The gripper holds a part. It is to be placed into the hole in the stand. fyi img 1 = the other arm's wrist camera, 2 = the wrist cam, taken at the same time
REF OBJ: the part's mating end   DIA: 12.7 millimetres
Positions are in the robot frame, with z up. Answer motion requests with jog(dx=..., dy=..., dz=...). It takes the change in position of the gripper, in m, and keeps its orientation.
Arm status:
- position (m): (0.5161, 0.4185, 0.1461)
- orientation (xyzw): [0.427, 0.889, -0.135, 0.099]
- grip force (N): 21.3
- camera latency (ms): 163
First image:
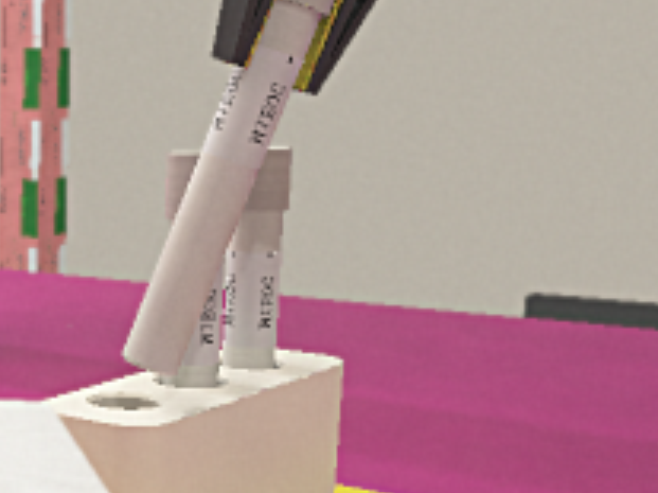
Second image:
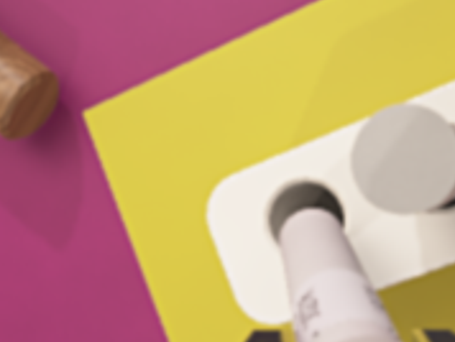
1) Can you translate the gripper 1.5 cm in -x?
jog(dx=-0.0150, dy=0.0000, dz=0.0000)
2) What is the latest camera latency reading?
163 ms
